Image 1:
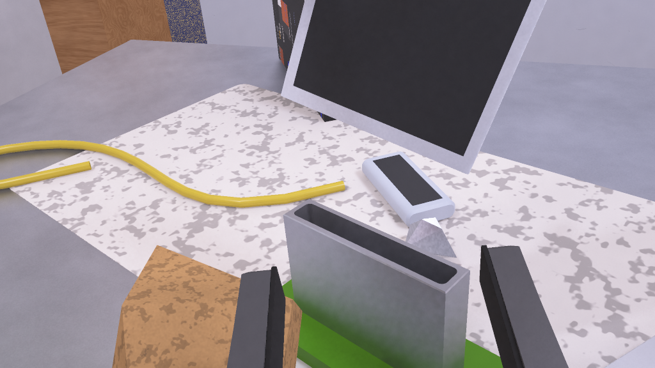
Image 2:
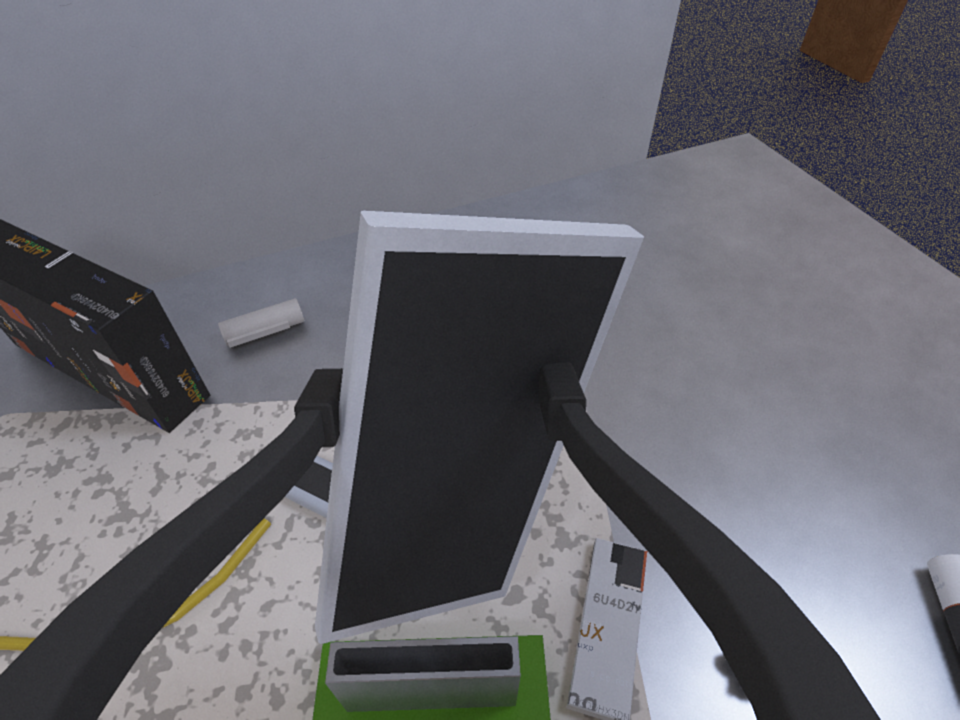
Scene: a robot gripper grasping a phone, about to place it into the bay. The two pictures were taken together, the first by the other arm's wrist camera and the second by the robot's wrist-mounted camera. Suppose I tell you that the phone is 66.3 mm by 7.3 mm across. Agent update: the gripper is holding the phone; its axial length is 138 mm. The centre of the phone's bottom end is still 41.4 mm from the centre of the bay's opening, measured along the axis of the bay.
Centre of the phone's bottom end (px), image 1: x=374, y=130
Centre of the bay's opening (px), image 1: x=368, y=239
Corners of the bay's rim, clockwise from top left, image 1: x=291, y=213, x=309, y=202, x=459, y=270, x=443, y=285
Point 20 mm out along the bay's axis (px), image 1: x=366, y=191
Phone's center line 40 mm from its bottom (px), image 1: x=415, y=9
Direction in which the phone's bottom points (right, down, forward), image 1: [-0.27, 0.84, 0.47]
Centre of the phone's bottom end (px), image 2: x=416, y=609
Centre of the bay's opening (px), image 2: x=423, y=658
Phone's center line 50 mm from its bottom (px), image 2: x=442, y=507
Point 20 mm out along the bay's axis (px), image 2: x=419, y=642
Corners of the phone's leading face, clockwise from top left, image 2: x=314, y=623, x=498, y=578, x=506, y=596, x=318, y=644
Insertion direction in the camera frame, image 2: [0.01, 0.66, 0.75]
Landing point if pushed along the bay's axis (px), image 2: x=425, y=646
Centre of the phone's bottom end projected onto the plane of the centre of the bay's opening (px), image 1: x=377, y=234
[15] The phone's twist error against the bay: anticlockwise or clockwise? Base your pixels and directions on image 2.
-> The twist error is anticlockwise.
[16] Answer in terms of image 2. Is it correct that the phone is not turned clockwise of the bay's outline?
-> Yes
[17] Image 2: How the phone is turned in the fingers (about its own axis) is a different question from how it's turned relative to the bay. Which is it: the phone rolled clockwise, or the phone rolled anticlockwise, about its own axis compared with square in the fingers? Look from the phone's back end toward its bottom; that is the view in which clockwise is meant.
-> Anticlockwise
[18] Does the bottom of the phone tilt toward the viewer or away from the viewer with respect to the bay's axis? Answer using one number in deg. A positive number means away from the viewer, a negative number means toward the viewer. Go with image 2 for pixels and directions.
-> -10
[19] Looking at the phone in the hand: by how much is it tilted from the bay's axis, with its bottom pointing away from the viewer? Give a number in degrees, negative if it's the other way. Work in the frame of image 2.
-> -10
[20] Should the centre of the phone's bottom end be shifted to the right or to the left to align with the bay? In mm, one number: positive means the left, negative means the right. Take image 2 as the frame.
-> 1.8
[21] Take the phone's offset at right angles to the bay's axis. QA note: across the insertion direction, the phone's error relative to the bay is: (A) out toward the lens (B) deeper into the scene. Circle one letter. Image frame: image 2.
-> B
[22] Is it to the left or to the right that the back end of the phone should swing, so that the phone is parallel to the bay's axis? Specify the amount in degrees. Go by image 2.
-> Left, 17 degrees
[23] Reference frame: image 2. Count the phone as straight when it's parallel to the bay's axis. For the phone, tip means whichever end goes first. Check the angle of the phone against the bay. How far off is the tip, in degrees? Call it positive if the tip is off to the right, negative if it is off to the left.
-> -17°
